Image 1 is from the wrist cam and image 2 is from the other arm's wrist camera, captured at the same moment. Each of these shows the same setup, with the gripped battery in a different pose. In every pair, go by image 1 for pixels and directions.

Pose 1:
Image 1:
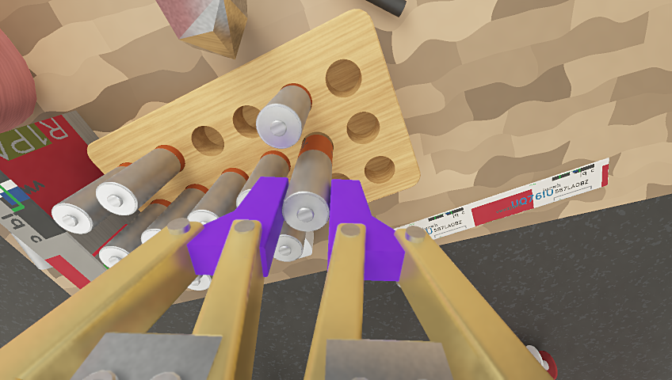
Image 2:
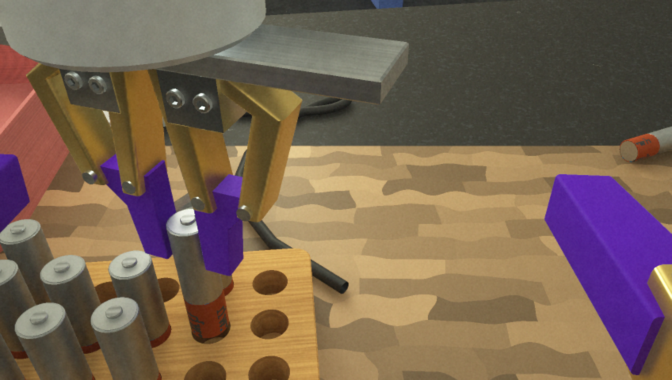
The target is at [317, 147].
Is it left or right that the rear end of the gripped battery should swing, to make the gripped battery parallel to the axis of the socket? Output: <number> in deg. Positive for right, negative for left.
0

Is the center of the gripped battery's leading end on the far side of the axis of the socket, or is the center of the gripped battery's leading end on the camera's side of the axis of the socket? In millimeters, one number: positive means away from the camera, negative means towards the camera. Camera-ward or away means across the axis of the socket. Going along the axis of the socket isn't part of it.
0.0

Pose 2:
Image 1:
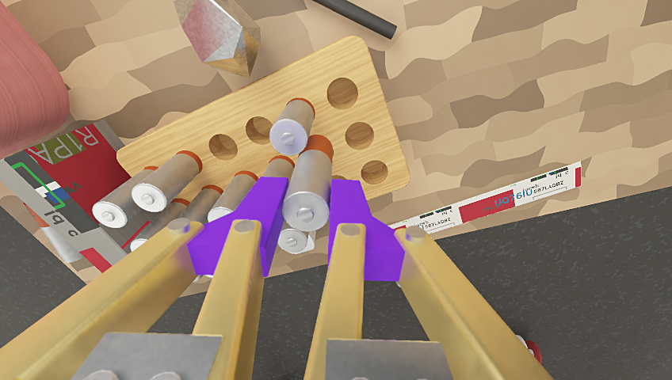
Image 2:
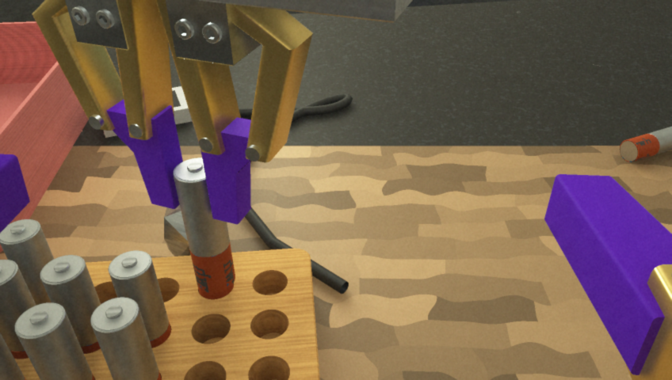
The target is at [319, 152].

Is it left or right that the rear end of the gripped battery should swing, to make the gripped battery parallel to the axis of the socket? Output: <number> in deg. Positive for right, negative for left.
0

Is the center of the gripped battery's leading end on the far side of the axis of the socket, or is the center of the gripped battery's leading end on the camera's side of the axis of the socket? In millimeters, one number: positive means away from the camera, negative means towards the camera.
-8.7
